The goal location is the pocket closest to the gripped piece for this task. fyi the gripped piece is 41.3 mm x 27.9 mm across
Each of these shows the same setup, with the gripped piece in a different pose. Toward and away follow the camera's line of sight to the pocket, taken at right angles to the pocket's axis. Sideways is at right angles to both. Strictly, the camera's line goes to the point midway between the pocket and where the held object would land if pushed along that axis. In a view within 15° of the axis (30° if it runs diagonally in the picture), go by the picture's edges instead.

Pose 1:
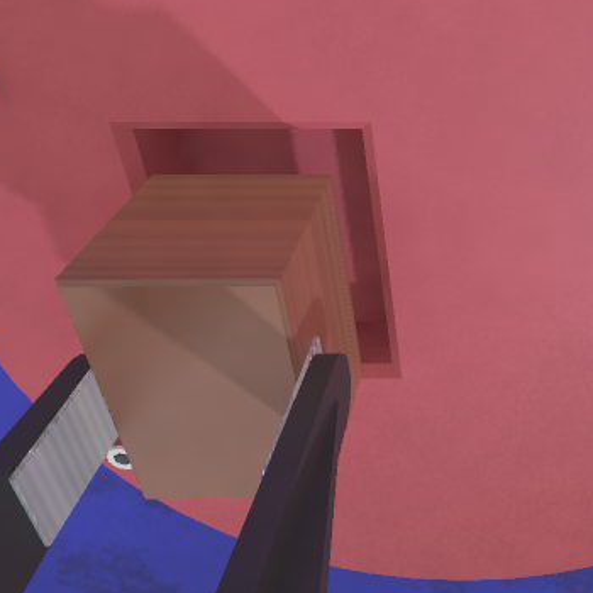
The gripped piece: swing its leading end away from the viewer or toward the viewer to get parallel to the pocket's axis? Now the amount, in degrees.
Toward, 0.2°
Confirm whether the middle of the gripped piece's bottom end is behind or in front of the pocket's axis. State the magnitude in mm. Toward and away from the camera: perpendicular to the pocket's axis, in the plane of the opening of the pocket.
Behind, 2.4 mm
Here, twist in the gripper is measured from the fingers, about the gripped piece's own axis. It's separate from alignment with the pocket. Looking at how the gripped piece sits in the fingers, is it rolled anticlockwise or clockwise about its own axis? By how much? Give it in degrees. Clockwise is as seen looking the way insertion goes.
0.0°
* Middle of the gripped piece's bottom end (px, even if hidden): (267, 278)

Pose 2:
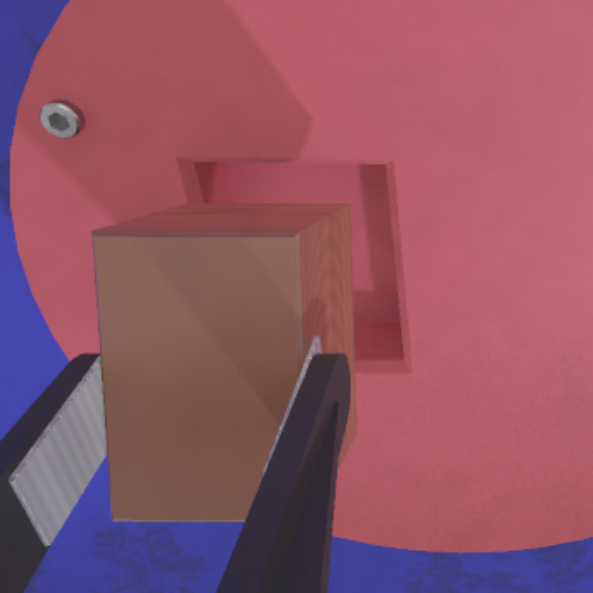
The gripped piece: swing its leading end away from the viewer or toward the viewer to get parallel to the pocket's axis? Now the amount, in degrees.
Toward, 20.7°
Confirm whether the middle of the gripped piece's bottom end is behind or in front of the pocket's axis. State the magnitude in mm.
In front, 4.4 mm
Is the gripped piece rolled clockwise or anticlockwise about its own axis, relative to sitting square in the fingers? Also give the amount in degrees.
Clockwise, 0.1°
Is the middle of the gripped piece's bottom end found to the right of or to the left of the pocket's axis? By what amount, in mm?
Left, 1.6 mm
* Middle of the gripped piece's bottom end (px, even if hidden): (275, 319)

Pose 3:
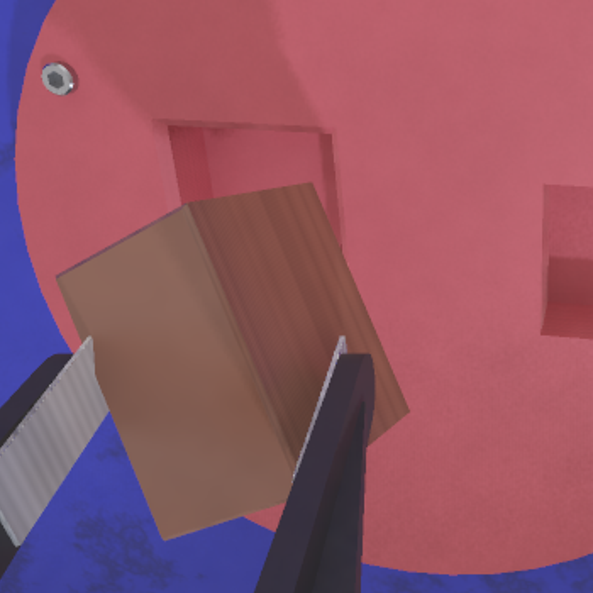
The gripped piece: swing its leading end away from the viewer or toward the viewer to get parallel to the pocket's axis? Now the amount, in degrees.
Toward, 1.5°
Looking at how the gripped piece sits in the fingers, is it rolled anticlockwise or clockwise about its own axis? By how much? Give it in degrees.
Anticlockwise, 25.2°
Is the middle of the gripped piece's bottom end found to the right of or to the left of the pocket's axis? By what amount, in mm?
Right, 16.3 mm
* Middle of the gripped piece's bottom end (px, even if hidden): (301, 321)

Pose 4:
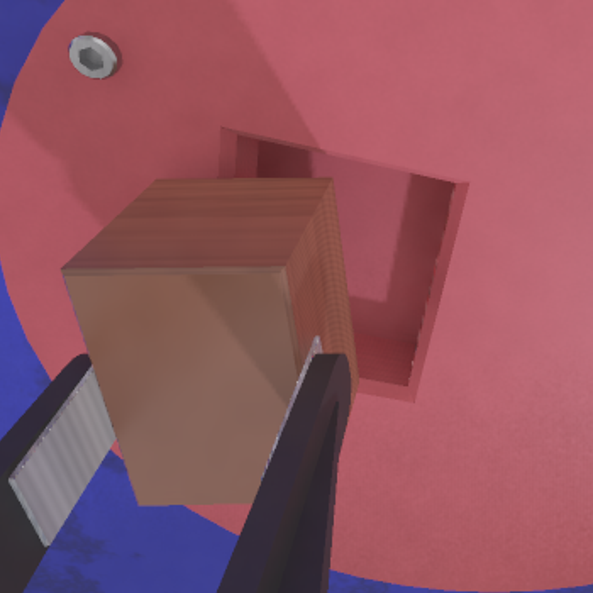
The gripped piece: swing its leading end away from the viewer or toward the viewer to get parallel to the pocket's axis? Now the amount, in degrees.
Toward, 5.9°
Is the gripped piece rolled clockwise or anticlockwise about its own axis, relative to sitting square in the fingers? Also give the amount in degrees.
Anticlockwise, 0.1°
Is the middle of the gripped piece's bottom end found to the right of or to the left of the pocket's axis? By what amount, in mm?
Left, 9.5 mm
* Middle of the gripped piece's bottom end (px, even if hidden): (266, 285)

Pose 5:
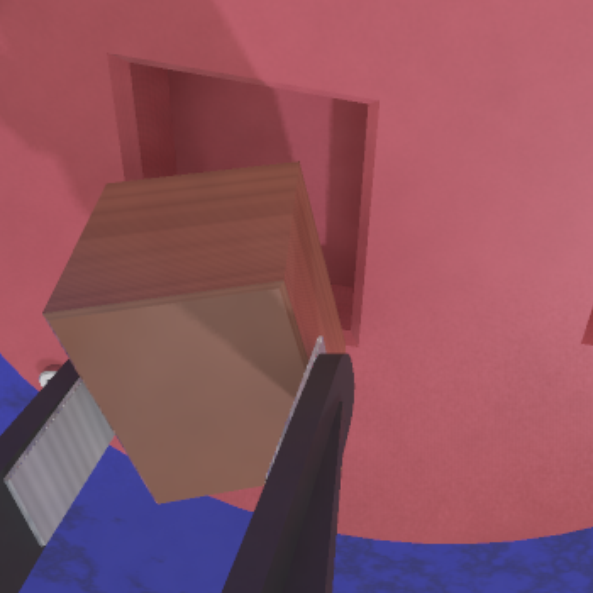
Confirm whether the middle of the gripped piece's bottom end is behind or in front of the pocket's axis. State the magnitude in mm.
Behind, 6.9 mm
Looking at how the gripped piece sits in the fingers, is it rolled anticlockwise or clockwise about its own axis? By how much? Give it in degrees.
Anticlockwise, 1.1°
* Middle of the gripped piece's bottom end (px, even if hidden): (240, 270)

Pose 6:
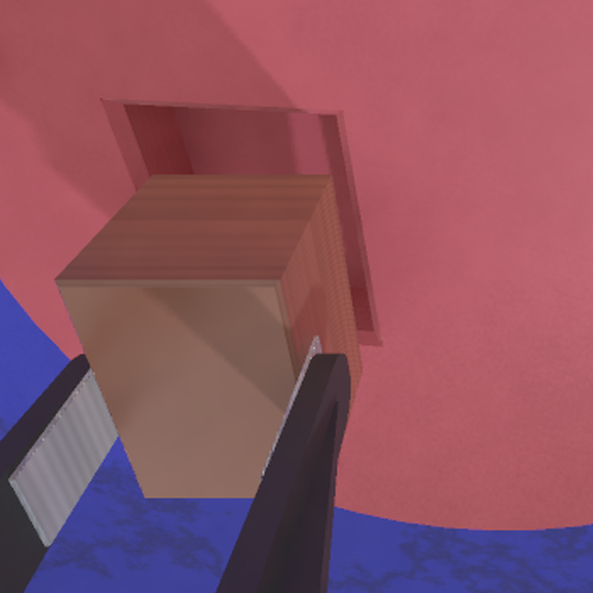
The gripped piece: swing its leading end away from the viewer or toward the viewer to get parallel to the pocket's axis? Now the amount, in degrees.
Toward, 7.5°
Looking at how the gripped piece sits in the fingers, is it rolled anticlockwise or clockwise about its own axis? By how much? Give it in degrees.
0.0°
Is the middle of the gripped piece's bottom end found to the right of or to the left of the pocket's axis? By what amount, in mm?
Right, 5.4 mm
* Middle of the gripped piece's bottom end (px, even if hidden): (268, 278)

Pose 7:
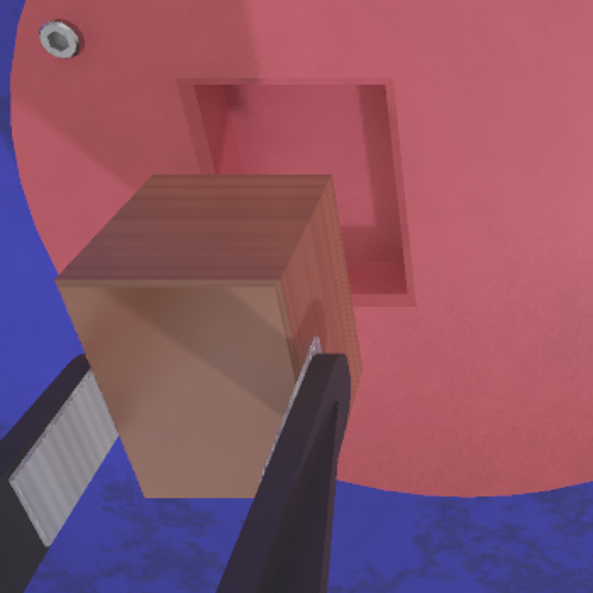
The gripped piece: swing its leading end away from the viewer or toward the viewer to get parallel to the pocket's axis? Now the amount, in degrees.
0.0°
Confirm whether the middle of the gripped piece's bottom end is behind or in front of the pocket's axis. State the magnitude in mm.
0.0 mm
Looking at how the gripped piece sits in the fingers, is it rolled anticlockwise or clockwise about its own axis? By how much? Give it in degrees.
0.0°
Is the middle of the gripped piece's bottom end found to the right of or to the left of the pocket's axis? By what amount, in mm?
0.0 mm
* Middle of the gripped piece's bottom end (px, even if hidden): (268, 278)

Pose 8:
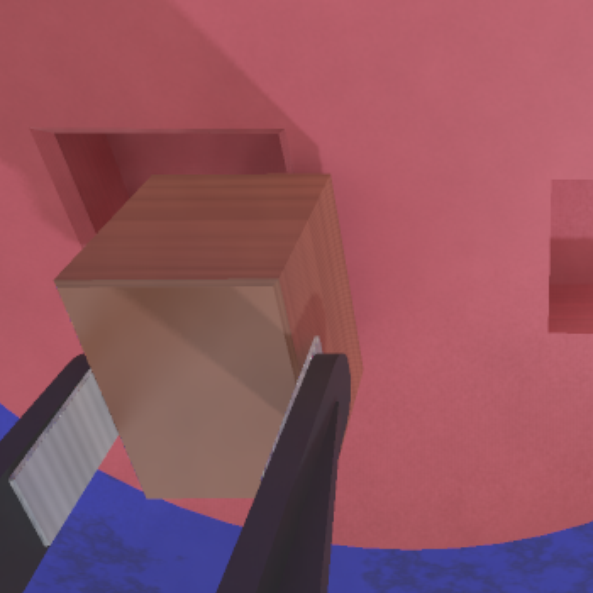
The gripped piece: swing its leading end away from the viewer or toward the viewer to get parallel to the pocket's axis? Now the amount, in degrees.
Toward, 3.1°
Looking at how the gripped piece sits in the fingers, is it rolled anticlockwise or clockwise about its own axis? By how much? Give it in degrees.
Anticlockwise, 0.4°
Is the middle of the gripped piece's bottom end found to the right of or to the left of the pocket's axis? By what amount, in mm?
Right, 11.1 mm
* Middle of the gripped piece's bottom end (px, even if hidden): (268, 278)
